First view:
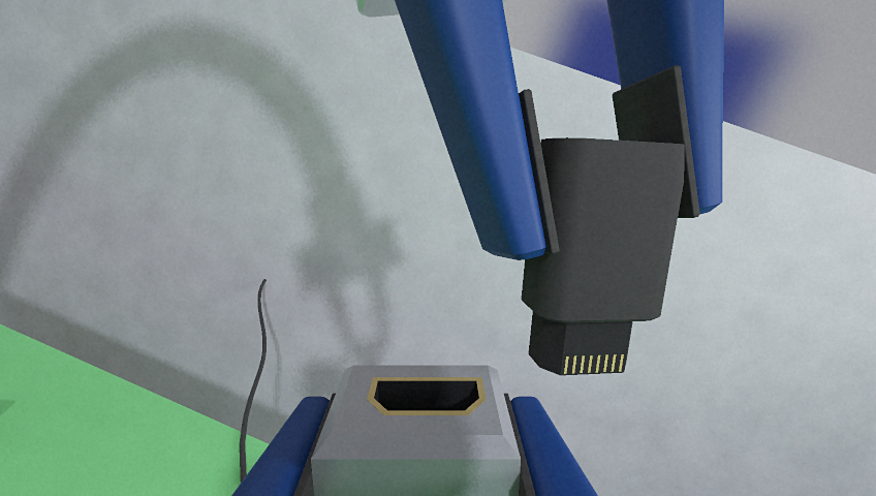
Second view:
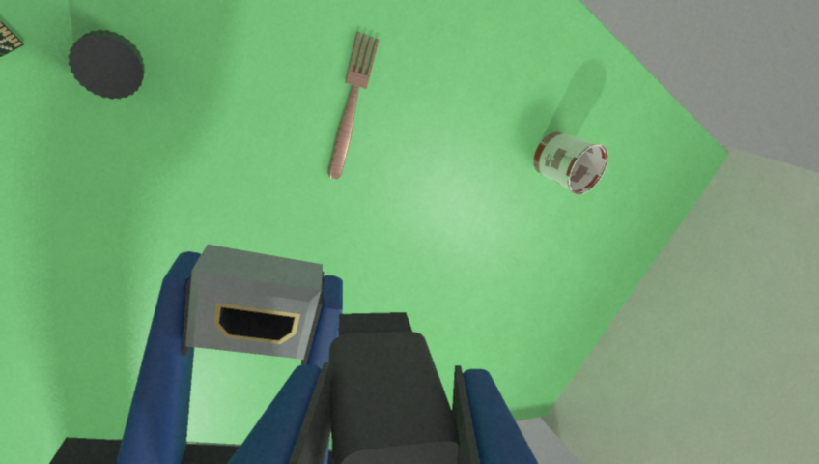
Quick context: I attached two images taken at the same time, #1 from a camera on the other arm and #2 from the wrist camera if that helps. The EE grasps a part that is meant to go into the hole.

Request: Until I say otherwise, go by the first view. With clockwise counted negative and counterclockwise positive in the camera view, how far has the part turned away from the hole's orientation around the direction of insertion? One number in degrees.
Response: +9.7°
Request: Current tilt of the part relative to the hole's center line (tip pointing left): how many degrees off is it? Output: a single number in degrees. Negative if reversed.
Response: 2.1
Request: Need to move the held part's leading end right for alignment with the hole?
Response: no
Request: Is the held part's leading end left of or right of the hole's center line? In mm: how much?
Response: right, 28.6 mm
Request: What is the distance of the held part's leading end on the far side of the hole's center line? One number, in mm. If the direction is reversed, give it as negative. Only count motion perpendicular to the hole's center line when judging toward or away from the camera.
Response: 12.9
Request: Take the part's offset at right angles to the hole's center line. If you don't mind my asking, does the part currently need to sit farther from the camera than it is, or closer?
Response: closer
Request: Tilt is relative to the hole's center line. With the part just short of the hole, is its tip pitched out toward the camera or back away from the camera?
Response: Out toward the camera
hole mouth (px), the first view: [426, 395]
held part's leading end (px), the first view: [580, 363]
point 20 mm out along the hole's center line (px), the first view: [426, 293]
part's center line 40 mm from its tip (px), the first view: [608, 158]
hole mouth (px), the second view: [256, 325]
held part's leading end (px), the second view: [371, 325]
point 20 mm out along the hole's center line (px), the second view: [240, 383]
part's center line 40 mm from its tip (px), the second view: [398, 456]
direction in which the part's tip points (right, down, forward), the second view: [-0.21, -0.43, 0.88]
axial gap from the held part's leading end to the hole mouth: 2.2 mm
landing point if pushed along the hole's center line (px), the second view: [371, 320]
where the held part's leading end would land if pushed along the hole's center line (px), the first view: [579, 373]
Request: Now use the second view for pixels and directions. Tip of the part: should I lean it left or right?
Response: Right.
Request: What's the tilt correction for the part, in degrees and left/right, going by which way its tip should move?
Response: 3.1° right
